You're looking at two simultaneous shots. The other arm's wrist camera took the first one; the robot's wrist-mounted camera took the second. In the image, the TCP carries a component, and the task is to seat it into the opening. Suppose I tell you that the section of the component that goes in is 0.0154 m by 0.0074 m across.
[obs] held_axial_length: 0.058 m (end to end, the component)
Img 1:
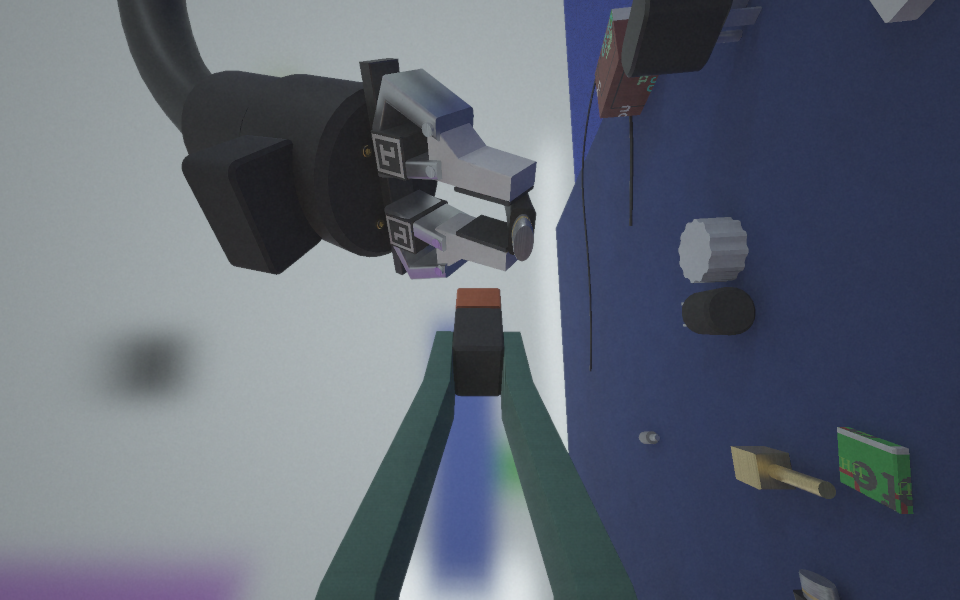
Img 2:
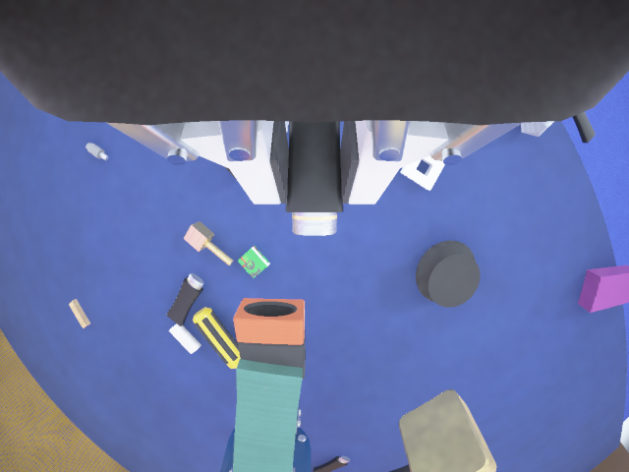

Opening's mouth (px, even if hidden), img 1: [478, 312]
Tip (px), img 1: [523, 244]
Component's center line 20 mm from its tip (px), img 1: [519, 218]
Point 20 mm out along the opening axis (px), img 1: [478, 277]
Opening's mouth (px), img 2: [270, 308]
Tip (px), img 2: [314, 232]
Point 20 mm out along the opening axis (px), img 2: [266, 250]
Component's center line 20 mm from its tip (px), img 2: [314, 174]
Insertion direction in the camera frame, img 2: [0.00, 0.96, 0.28]
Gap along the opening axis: 20.9 mm
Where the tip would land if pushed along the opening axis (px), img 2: [314, 287]
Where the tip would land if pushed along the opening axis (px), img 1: [529, 278]
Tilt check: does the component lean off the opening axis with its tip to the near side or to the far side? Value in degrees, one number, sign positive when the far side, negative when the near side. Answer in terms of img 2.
0
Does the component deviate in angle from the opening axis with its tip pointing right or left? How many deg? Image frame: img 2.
0 deg
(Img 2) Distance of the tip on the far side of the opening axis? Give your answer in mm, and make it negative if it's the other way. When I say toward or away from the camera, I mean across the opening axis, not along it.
14.6
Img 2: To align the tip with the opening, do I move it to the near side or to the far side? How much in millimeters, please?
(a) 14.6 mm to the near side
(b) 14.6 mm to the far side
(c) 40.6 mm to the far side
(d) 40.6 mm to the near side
a
